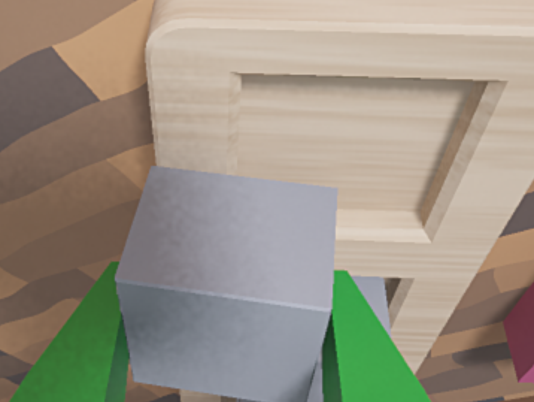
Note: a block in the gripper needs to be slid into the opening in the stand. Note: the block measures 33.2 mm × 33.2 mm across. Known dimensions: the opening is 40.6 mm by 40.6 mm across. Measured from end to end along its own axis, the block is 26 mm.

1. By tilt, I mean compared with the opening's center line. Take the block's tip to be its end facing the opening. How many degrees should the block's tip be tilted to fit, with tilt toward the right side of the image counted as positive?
-6°
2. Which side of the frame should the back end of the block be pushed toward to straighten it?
Right
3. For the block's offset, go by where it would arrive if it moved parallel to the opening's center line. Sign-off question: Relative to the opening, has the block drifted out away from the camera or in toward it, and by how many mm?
Out away from the camera, 9.1 mm
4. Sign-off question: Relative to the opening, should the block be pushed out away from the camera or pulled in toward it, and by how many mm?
In toward the camera, 9.1 mm
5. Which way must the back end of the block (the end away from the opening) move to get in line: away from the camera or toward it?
Away from the camera
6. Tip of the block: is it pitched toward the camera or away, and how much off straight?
Away, 5°
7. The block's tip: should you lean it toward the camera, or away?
toward
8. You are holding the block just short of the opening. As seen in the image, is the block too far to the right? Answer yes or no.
No
